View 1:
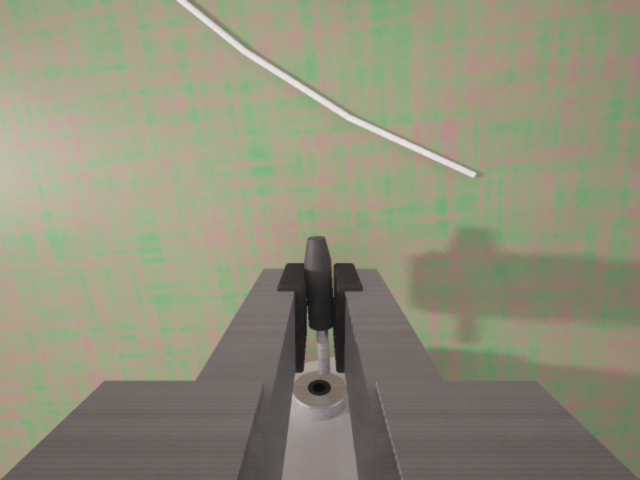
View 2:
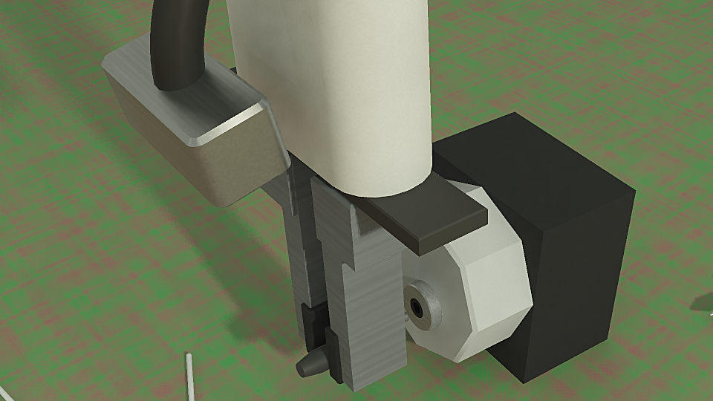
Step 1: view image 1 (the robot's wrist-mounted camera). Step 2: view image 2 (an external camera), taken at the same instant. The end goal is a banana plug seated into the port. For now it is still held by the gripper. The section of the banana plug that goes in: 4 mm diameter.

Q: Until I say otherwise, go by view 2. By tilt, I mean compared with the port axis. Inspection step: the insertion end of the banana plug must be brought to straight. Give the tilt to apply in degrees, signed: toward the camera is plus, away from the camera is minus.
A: 2°

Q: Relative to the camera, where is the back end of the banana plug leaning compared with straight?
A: Toward the camera

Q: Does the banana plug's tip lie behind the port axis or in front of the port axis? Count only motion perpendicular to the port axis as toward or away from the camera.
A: behind

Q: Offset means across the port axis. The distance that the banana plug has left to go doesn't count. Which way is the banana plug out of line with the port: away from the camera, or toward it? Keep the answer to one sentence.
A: It is out of line away from the camera.

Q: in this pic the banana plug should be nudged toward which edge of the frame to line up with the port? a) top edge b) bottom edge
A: a

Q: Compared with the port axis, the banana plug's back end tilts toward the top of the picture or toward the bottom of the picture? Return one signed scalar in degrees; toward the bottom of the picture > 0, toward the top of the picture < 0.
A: 2

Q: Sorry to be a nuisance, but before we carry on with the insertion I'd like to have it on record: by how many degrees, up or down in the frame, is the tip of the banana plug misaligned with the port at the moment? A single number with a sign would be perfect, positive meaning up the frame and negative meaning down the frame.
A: +2°
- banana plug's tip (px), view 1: [324, 373]
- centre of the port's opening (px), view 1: [319, 387]
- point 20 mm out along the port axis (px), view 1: [319, 332]
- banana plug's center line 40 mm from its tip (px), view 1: [317, 258]
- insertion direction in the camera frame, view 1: [0.00, 0.97, 0.24]
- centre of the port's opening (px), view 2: [416, 308]
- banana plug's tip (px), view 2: [406, 315]
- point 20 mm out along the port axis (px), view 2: [370, 329]
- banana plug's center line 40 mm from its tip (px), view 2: [315, 362]
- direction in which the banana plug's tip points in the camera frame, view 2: [0.80, -0.35, 0.49]
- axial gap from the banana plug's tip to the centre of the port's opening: 3.2 mm
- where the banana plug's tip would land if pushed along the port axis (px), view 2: [413, 311]
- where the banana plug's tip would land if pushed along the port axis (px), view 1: [324, 381]

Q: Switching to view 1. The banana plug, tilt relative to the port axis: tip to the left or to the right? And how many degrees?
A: right, 3 degrees

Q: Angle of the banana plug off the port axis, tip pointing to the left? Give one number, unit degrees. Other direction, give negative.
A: -3
